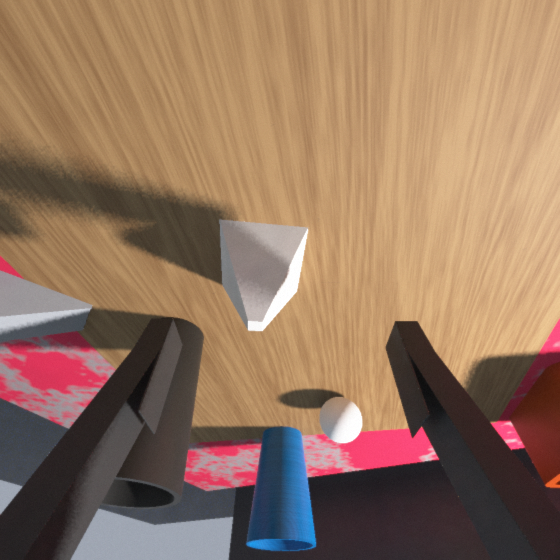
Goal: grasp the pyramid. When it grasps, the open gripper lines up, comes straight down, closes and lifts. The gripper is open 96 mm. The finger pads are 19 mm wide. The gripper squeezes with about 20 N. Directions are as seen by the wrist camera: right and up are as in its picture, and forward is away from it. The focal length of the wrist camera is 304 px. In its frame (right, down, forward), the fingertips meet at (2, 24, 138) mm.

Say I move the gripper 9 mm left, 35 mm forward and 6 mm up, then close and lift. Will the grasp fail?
No.

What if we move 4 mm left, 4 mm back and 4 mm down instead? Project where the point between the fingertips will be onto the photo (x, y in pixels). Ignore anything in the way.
(273, 343)

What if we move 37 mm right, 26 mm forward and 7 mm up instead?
(351, 311)

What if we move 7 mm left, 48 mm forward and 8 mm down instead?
(271, 332)

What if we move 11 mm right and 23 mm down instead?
(307, 383)

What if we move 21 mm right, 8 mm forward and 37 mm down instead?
(326, 408)

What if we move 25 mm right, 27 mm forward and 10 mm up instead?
(329, 306)

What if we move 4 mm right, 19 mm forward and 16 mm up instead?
(291, 295)

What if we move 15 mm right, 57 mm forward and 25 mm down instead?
(305, 357)
